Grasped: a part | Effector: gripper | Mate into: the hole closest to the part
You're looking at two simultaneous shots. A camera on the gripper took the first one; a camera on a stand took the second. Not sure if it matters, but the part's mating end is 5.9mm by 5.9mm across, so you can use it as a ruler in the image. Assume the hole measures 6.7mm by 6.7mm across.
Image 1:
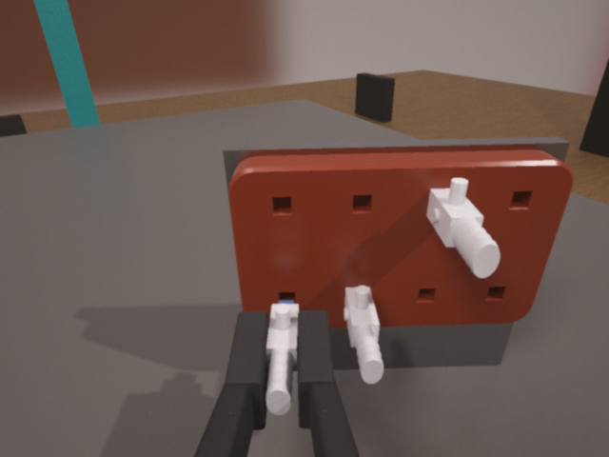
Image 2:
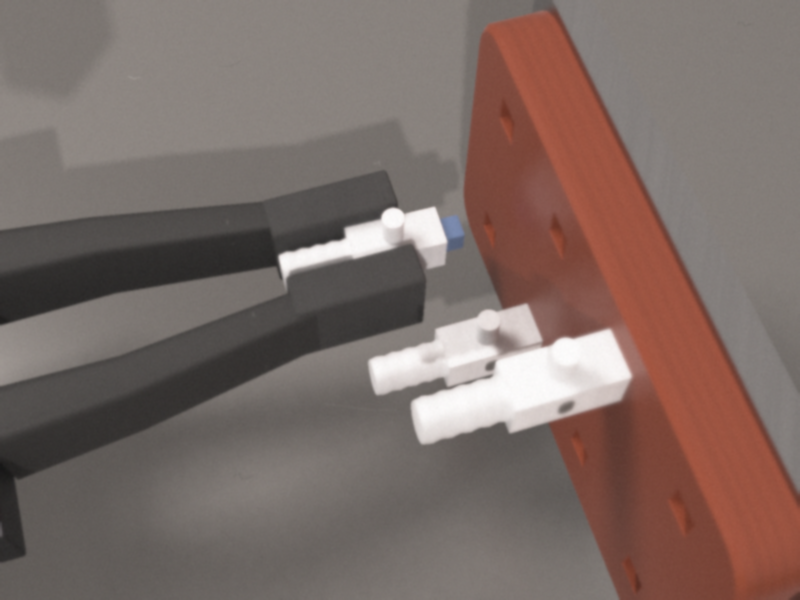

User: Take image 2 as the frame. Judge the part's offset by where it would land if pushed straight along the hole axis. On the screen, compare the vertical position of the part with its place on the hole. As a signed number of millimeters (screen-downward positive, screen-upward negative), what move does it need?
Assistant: +1.4 mm
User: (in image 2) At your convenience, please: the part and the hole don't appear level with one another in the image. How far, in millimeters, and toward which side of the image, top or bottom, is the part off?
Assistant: Toward the top, 1.4 mm
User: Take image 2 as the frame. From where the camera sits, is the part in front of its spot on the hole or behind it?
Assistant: in front
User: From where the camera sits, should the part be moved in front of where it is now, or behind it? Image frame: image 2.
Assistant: behind
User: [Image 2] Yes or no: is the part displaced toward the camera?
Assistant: Yes
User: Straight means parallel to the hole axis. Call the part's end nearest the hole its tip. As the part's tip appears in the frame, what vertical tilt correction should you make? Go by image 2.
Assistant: Tip tilted up
